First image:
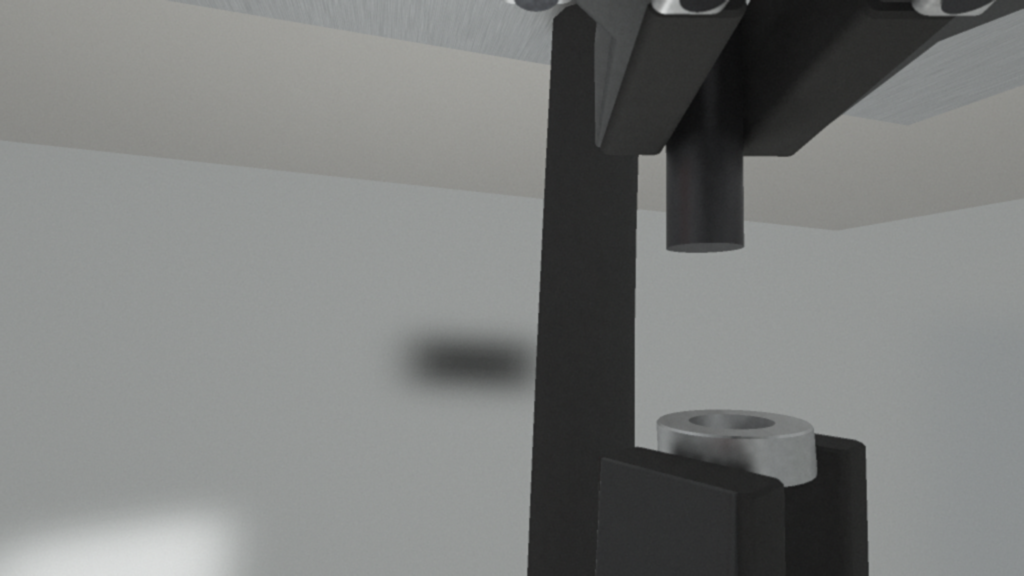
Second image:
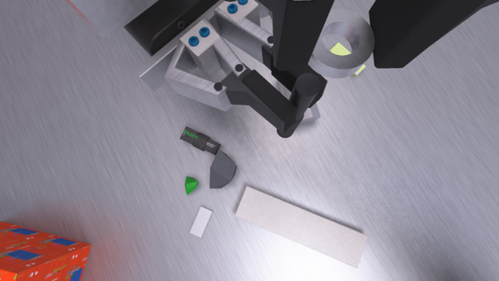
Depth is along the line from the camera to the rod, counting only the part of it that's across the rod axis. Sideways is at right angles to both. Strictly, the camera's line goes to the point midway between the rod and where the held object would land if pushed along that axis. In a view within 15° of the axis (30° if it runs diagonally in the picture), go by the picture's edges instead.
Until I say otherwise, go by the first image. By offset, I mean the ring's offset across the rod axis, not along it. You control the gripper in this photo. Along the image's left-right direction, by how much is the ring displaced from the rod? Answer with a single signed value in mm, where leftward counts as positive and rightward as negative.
-3.6 mm
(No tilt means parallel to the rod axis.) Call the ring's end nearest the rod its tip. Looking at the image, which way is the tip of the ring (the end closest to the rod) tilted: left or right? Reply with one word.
left
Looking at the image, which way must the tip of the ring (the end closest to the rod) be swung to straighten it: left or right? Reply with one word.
right
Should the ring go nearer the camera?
Yes
